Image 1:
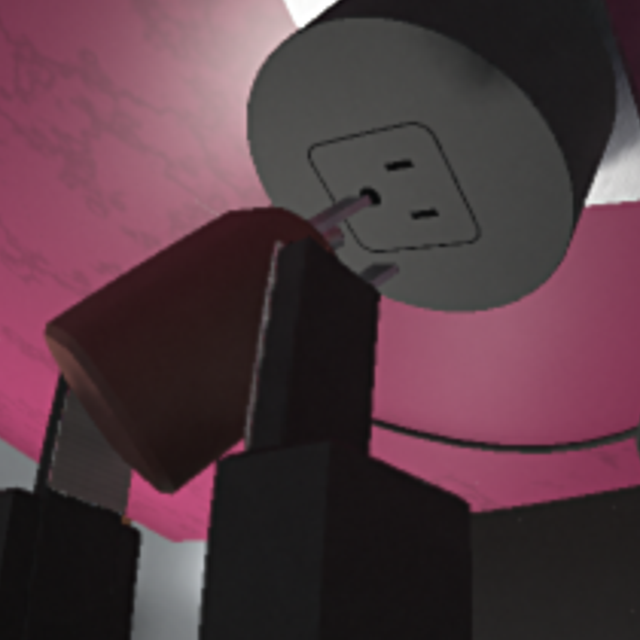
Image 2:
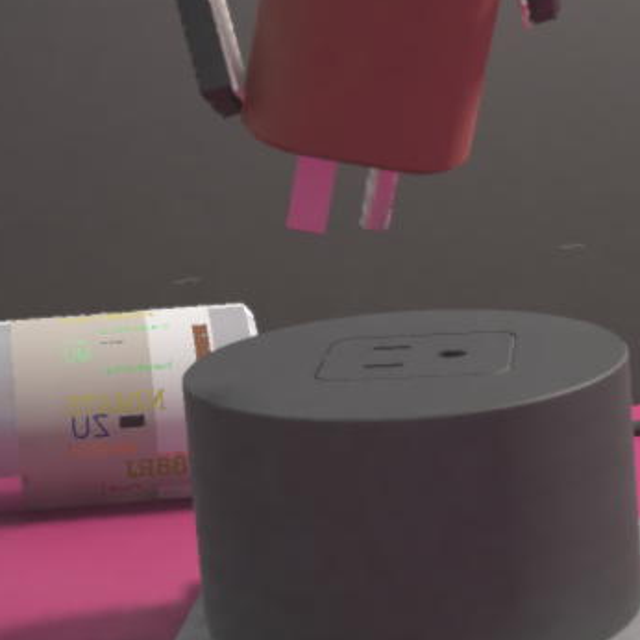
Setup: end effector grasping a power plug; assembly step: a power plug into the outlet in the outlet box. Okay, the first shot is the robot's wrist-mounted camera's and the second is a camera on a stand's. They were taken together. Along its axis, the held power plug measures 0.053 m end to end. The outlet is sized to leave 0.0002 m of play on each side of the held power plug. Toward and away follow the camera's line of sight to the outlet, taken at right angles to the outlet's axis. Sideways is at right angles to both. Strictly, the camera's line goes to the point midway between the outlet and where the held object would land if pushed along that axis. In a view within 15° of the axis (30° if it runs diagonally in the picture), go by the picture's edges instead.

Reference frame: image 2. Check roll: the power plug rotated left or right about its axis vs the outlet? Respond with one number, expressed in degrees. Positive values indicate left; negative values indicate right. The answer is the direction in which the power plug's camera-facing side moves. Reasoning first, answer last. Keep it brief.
Across its tip, its midline runs from (290, 212) to (387, 229)
Matched to the outlet, that would run from (290, 211) to (386, 231)
So it's rolled about 4° right
=> -4
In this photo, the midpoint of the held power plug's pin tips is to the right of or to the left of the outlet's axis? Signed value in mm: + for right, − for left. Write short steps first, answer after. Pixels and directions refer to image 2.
Tip at (338, 221), outlet at (417, 355)
Gap along the axis ≈ 25.7 mm
Pushed straight in, it lands at (351, 370)
Its miss has a component of 67.1 px left
Scale that way ≈ 5.88 px/mm
Offset = 67.1 / 5.88 = 11.4 mm
=> -11.4
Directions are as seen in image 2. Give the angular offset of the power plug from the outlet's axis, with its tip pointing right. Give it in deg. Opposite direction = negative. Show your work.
Tip at (338, 221)
30 mm back along its center line: (368, 53)
If it were straight, that would be at (323, 42)
The difference has a component of 44.3 px right
At about 6.14 px/mm, that's 44.3 / 6.14 = 7.2 mm
Its tail end leans asin(7.2 / 30) = 14° that way, so its tip points left
=> -14
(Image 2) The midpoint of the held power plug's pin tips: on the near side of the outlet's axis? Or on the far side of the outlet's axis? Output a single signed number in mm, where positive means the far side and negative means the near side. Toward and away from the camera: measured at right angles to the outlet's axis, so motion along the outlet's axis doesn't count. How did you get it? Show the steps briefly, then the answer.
Image 2: tip at (338, 221), outlet at (417, 355)
Image 1: tip at (356, 233), outlet at (391, 193)
Let g be the gap along the axis, d the offset away from image 2's camera, and s the offset to the right in image 2
s ≈ -11.4 mm
In image 2 it looks 23.2 mm out along the axis: 0.97 g + 0.24 d = 23.2
In image 1 it looks -1.0 mm across the axis (right is positive): 0.88 d - 0.47 s = -1.0
Solving: g = 25.7 mm, d = -7.2 mm
=> -7.2
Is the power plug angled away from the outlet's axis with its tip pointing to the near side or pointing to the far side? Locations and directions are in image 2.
Far side
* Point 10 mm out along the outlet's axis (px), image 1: (371, 222)
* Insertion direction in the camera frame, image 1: [0.33, -0.70, 0.64]
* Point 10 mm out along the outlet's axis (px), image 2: (412, 298)
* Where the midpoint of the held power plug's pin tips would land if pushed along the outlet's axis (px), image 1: (415, 152)
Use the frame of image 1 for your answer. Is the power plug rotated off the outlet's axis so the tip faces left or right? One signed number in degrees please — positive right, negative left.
+19
